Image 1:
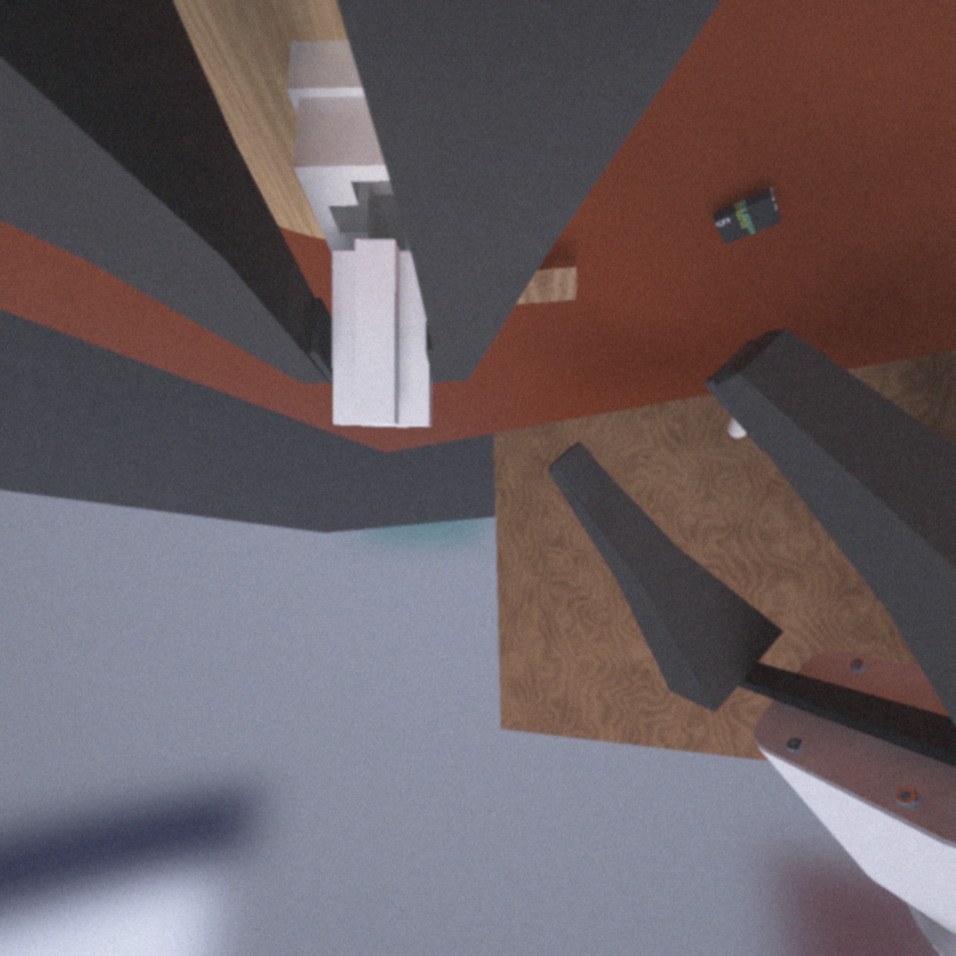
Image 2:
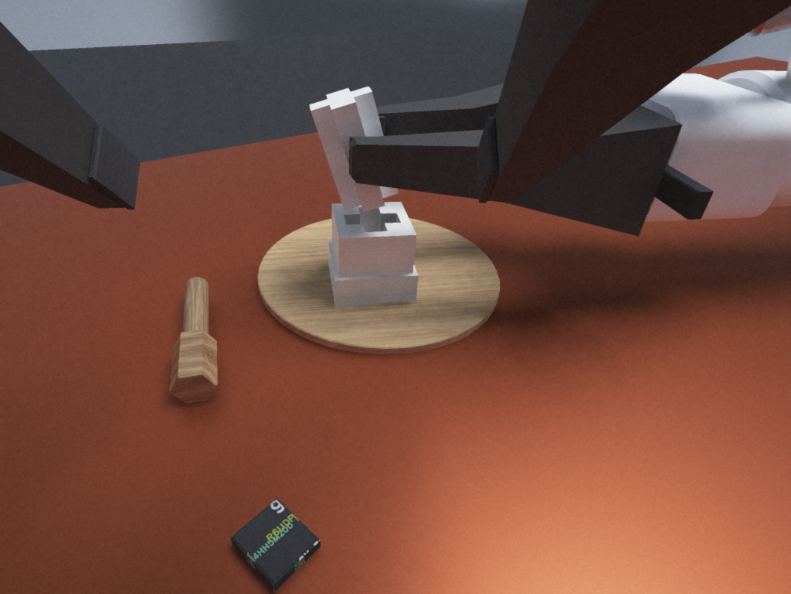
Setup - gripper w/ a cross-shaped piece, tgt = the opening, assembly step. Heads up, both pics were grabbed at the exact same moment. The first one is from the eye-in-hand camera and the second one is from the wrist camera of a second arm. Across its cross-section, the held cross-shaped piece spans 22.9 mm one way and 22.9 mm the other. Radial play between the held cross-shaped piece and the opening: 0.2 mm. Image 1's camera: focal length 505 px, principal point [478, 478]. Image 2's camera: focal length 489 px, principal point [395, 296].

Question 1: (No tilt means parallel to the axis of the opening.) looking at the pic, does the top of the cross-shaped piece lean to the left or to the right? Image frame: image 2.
left

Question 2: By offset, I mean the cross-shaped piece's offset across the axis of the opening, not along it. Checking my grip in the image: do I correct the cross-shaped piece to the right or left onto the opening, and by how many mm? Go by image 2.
Right, 1.2 mm

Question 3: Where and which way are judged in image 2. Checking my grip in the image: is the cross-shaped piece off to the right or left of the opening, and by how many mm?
Left, 1.2 mm

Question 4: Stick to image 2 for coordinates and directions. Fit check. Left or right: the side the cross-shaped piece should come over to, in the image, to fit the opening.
Right

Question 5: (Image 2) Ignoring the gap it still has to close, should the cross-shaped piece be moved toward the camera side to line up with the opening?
No

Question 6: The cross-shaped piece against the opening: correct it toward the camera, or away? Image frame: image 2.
away
